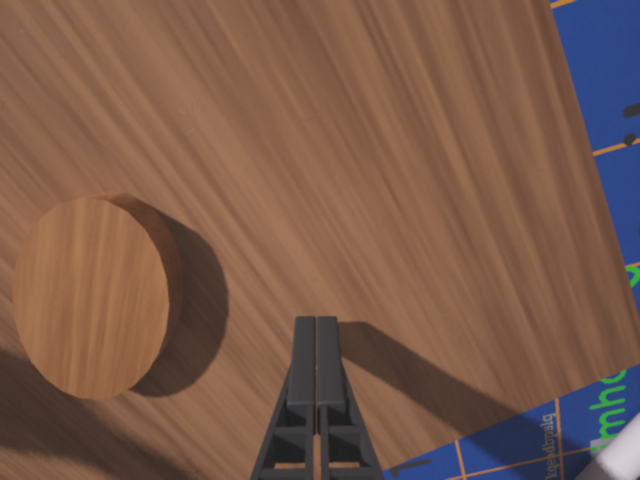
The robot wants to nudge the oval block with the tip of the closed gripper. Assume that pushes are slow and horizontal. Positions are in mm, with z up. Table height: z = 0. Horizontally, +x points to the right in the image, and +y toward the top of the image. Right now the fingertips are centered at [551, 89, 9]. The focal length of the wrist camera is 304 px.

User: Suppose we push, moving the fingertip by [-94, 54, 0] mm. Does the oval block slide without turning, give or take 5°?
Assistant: No

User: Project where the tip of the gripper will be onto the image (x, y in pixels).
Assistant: [55, 206]
